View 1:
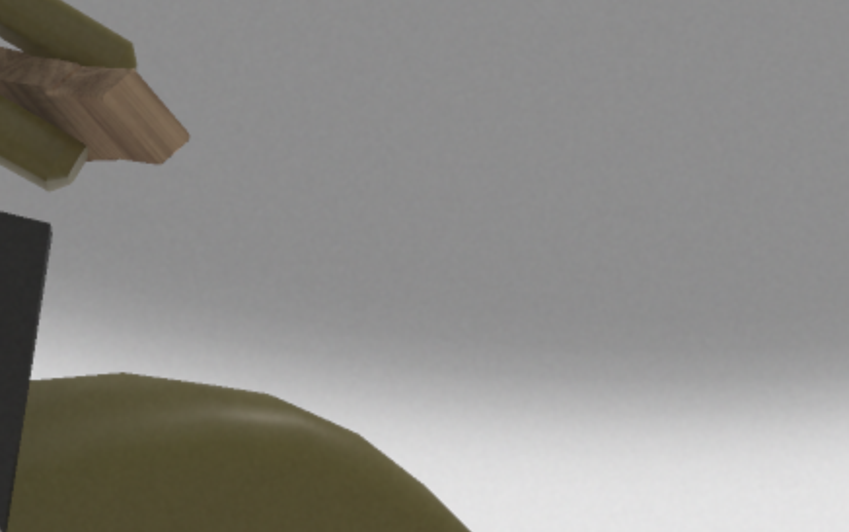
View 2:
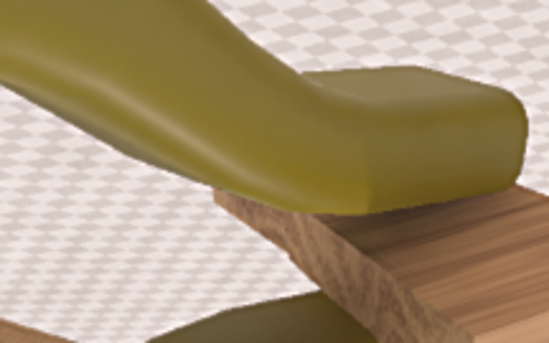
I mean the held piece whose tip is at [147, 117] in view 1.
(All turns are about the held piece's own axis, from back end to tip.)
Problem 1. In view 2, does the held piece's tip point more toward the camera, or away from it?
Away
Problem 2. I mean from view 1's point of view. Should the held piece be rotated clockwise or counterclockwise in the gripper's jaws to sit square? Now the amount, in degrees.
Counterclockwise, 16°
